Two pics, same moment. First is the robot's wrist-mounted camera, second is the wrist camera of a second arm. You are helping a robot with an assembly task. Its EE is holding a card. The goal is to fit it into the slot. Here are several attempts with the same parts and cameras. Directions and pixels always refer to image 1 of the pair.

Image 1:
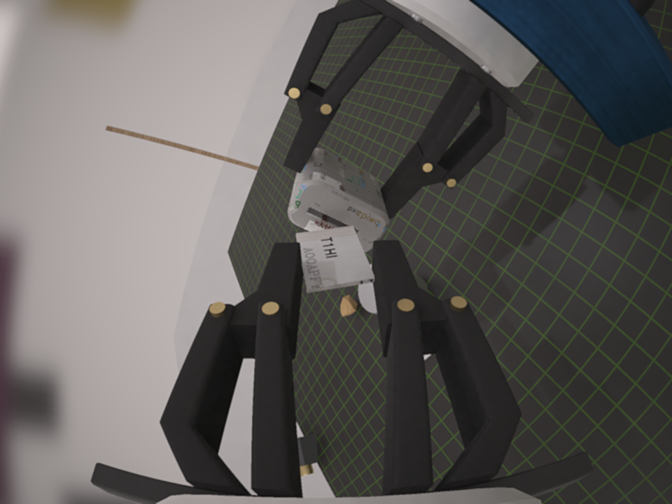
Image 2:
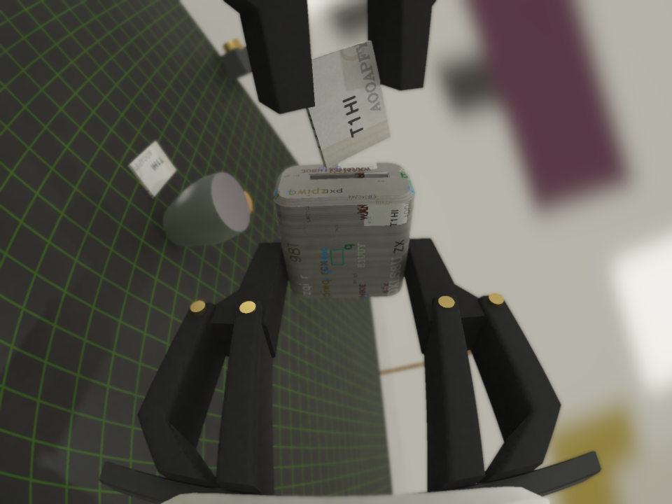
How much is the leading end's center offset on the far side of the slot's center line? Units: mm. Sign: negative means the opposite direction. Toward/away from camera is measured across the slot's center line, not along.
0

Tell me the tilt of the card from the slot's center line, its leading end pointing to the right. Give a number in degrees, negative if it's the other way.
-11

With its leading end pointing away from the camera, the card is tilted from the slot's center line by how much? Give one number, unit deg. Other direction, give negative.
-4

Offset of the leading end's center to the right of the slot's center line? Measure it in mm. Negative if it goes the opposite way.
-4

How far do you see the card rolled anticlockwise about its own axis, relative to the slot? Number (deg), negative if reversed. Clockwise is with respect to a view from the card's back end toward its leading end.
+31

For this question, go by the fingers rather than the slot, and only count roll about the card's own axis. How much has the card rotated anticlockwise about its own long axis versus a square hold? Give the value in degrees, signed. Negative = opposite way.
0
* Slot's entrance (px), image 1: [333, 222]
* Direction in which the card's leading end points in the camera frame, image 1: [-0.20, -0.63, 0.75]

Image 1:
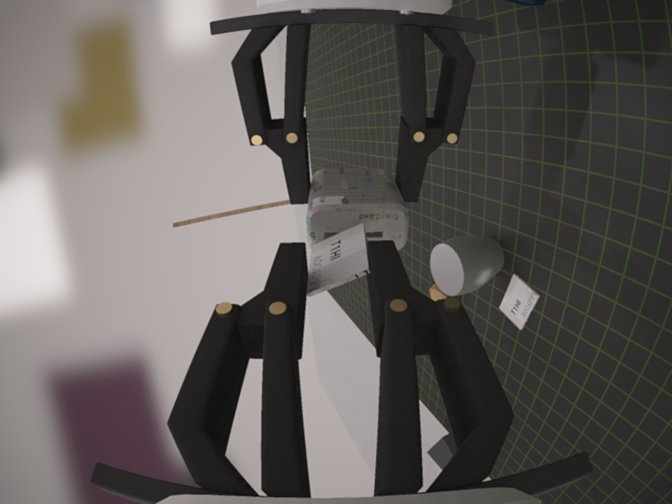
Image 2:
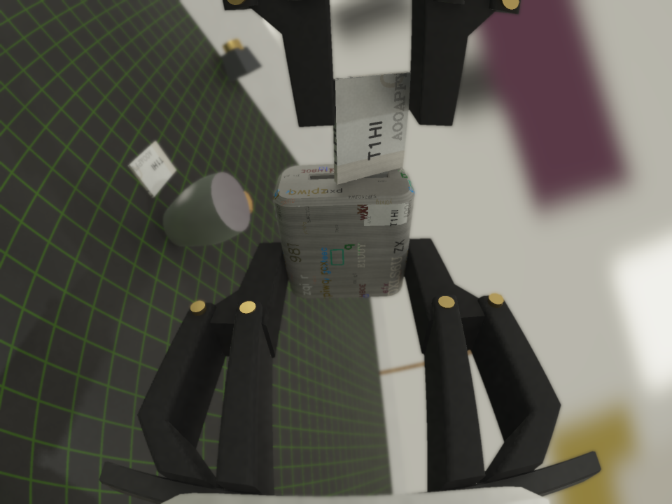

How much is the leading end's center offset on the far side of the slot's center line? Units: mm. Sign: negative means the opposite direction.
-1

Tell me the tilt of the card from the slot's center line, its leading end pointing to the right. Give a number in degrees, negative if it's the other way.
+1

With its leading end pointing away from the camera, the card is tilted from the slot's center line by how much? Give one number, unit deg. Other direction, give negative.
+2

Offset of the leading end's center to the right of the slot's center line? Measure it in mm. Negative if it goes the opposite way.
-7

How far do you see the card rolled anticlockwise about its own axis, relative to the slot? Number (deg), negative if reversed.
+26

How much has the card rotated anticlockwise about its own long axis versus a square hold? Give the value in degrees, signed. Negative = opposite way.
+26
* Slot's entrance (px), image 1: [354, 235]
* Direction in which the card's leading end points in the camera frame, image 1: [0.01, -0.55, 0.84]

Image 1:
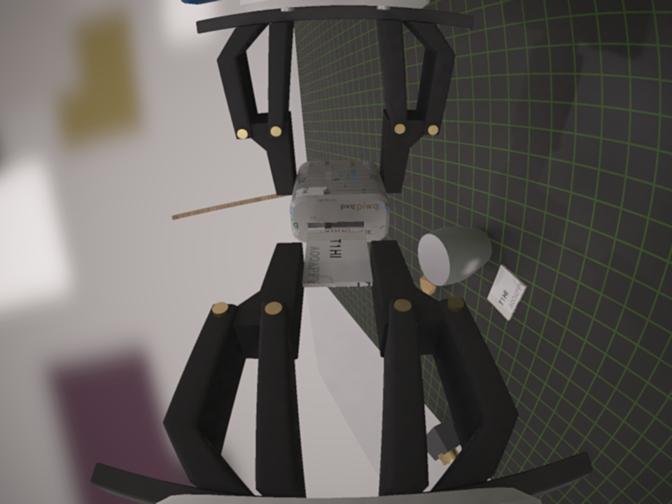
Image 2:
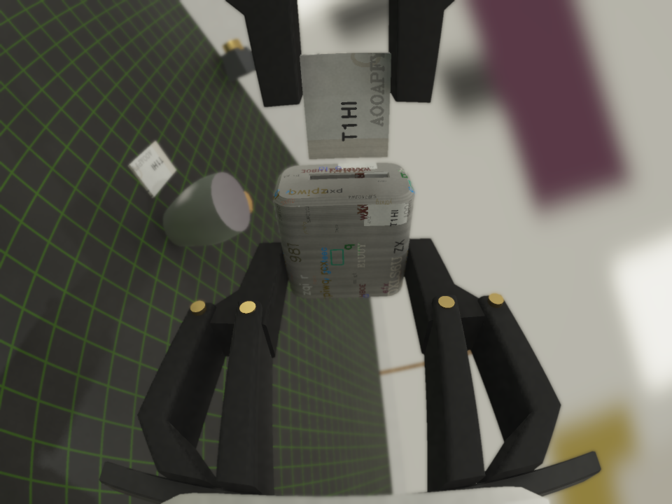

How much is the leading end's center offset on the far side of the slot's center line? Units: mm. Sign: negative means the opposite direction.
0

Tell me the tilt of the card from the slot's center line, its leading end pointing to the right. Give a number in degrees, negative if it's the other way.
0

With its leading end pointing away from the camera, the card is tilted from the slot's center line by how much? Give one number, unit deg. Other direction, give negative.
0

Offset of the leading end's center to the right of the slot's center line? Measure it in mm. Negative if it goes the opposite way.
0

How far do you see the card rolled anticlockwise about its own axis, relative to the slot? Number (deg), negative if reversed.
0

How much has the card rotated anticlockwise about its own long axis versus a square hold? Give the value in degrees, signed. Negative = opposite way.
0
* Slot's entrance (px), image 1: [336, 225]
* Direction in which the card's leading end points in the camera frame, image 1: [-0.01, -0.59, 0.81]

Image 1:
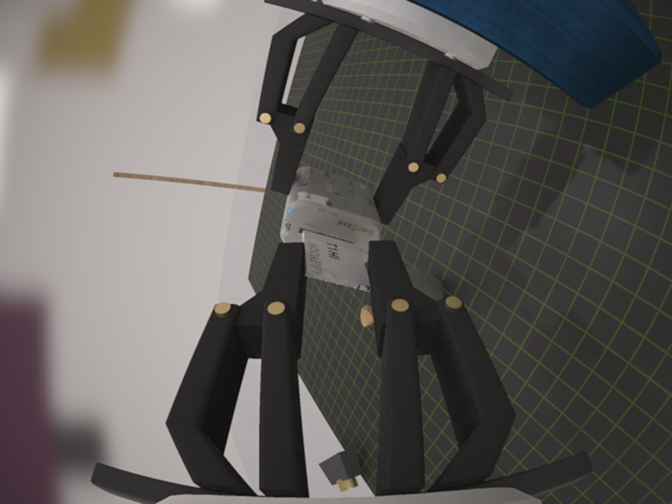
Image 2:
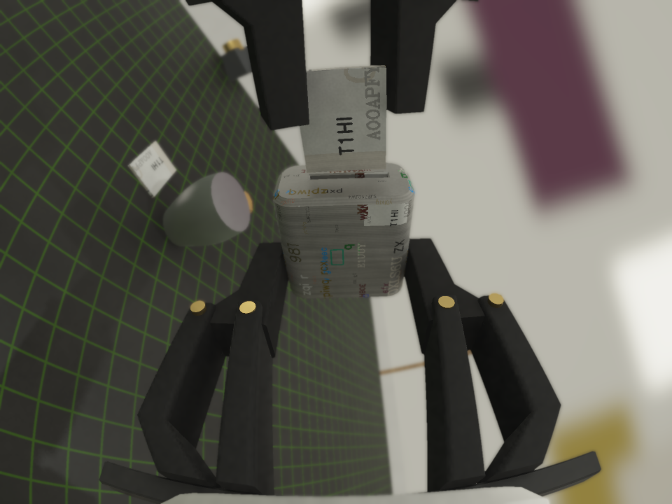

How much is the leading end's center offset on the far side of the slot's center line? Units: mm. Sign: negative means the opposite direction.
-2

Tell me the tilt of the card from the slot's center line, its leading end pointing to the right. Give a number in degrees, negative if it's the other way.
-4

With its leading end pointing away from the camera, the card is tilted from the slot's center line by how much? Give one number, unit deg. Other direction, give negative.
+5

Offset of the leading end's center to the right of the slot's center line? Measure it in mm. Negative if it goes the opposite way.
+1

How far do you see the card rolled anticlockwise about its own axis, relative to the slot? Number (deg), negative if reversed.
-1

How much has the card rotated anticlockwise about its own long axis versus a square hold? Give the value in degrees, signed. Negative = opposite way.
-22
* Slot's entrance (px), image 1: [326, 238]
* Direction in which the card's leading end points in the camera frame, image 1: [-0.11, -0.48, 0.87]
